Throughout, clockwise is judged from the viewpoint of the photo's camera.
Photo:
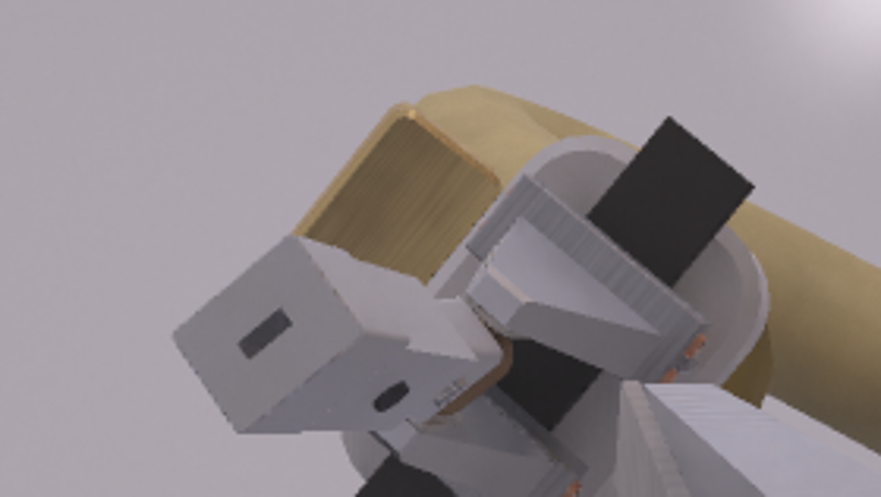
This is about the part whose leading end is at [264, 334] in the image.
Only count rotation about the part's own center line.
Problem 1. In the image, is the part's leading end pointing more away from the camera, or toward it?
Toward
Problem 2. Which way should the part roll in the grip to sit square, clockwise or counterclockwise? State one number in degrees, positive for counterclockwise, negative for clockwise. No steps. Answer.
12
